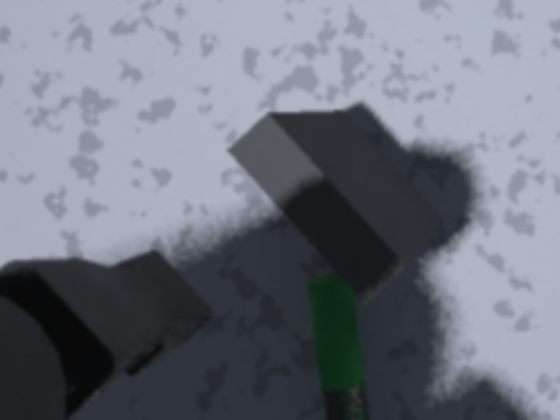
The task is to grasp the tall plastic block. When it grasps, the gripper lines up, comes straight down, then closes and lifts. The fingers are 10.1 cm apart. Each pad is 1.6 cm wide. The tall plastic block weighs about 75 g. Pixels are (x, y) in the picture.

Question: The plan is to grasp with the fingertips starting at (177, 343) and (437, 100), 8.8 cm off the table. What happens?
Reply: The fingers miss it, and close on air.
